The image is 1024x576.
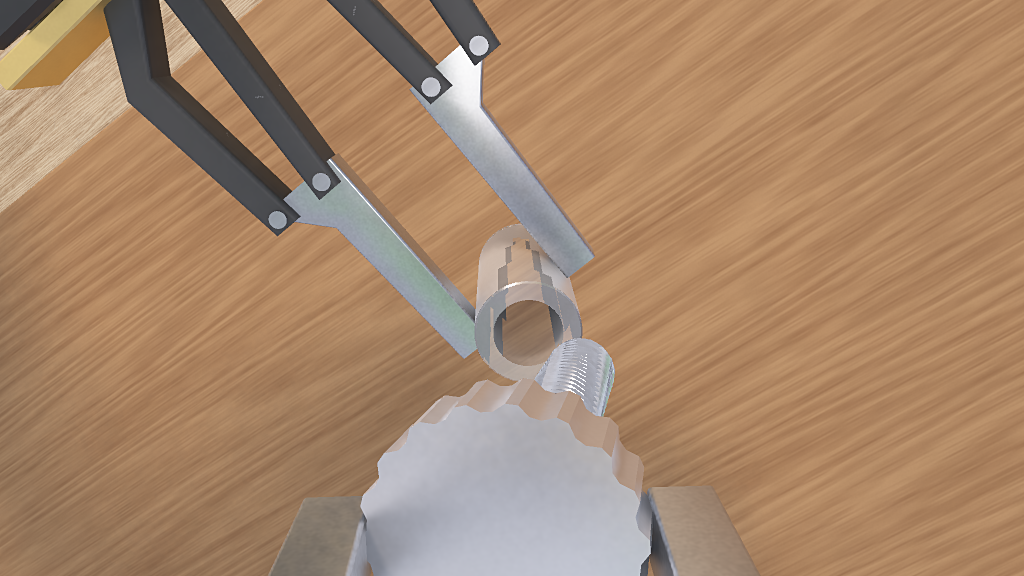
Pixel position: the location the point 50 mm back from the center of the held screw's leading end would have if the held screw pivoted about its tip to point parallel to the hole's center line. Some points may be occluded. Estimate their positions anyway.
(607, 481)
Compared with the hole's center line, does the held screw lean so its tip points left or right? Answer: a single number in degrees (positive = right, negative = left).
10
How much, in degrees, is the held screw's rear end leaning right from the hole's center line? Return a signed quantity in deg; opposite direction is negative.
-10
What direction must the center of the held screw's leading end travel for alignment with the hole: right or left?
left
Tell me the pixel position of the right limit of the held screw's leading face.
(611, 366)
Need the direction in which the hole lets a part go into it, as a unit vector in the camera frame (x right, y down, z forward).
[-0.02, -0.31, 0.95]
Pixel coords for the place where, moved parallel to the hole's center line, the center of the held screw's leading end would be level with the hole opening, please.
(577, 354)
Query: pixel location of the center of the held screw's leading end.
(581, 370)
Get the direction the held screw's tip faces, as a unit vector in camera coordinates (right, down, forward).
[0.19, -0.16, 0.97]
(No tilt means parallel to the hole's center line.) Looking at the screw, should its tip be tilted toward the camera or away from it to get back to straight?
toward
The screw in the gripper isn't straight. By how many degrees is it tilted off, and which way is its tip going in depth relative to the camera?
11°, tip away from the camera
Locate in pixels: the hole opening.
(528, 333)
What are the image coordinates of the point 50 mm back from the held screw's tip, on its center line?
(548, 440)
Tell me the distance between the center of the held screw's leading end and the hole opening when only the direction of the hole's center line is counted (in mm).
9.3 mm
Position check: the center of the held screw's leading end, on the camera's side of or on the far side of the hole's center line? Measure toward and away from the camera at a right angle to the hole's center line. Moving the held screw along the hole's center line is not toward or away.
far side
